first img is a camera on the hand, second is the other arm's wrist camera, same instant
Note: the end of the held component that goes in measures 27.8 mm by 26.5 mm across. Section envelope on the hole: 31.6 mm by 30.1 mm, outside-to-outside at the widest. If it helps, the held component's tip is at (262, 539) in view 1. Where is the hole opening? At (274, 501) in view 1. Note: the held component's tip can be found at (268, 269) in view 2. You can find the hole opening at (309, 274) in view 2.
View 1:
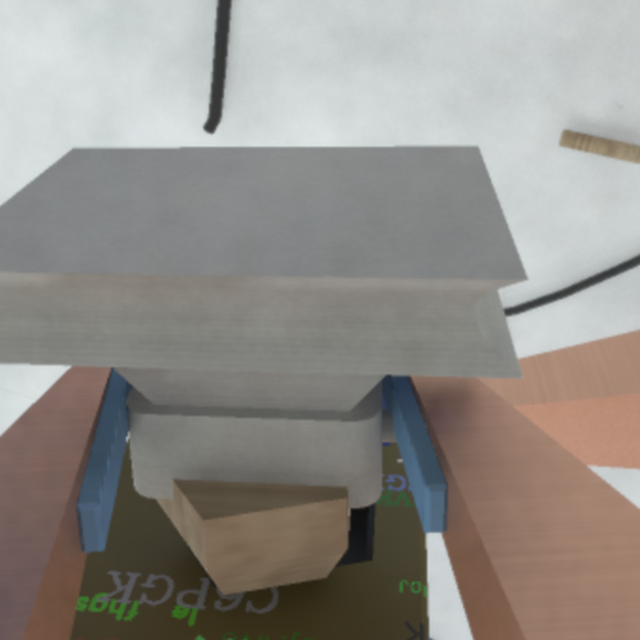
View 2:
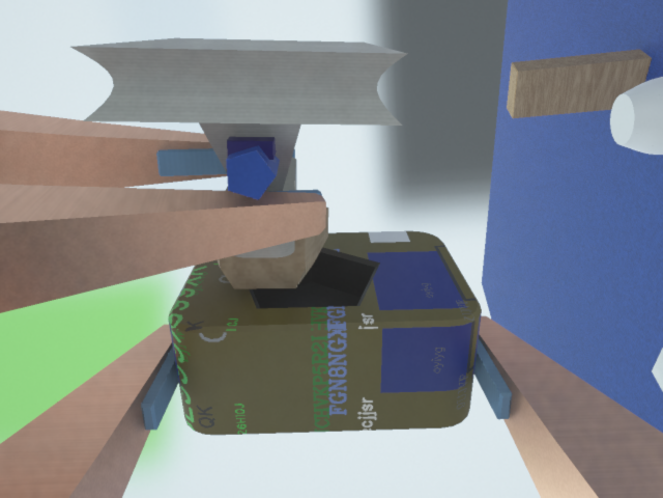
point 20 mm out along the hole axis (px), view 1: (267, 381)
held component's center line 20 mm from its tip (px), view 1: (256, 408)
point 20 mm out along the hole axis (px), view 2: (306, 191)
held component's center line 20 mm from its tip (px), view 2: (265, 185)
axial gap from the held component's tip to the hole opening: 1.5 mm
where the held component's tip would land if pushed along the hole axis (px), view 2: (268, 275)
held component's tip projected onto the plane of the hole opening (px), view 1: (262, 548)
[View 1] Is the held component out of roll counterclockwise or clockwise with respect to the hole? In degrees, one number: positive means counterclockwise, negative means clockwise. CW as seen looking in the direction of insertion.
1.3
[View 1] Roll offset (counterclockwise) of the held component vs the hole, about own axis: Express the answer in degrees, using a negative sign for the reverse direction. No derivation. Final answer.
1.3
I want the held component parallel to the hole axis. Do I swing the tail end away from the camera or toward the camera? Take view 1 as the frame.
toward
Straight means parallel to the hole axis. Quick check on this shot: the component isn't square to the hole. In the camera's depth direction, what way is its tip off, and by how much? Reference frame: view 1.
Toward the camera, 1.9°
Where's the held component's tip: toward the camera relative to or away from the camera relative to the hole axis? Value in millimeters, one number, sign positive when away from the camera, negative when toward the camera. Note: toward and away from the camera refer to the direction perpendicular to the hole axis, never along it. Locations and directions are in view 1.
-9.3
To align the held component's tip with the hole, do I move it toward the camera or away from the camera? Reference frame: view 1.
away
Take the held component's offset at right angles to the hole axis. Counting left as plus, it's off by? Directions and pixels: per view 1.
2.1 mm
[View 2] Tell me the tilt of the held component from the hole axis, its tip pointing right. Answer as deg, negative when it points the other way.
-2.0
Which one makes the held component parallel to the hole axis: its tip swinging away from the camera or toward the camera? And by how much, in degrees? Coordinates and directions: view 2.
toward, 0.5°
